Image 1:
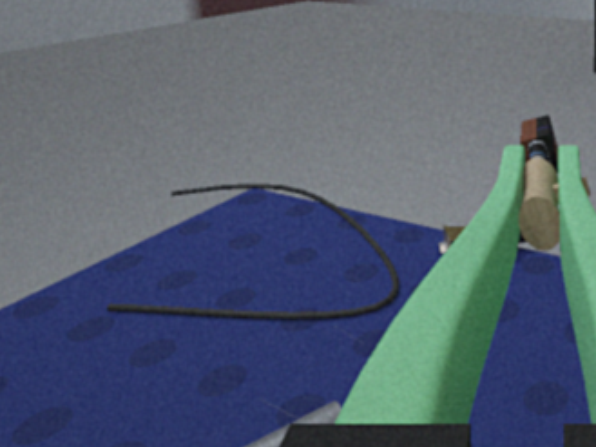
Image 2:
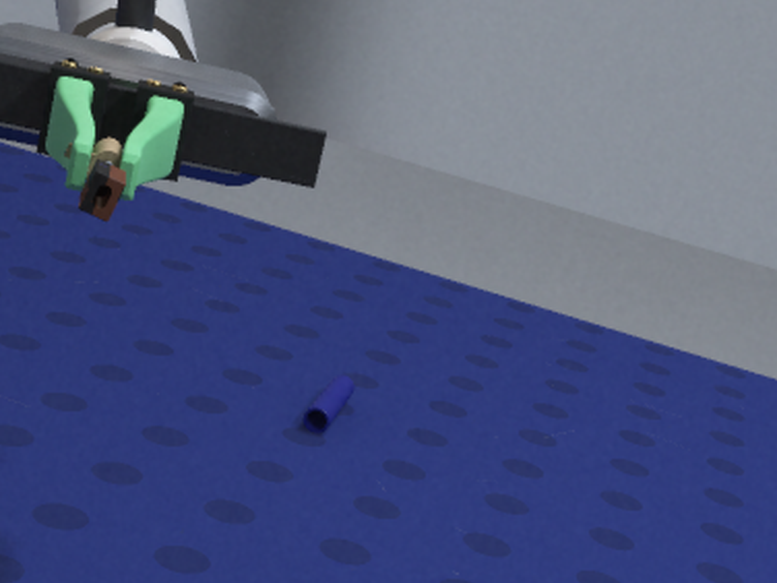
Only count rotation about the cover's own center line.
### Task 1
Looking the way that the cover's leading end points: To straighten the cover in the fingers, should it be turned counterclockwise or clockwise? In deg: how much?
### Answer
14° clockwise

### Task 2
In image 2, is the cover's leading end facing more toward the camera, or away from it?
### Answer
Toward

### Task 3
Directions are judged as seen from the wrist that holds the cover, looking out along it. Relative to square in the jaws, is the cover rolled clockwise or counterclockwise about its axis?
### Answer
Counterclockwise

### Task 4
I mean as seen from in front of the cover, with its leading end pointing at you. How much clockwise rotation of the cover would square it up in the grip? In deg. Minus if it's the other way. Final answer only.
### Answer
-14

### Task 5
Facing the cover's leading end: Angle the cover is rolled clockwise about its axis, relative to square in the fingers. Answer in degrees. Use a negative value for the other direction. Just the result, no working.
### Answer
14
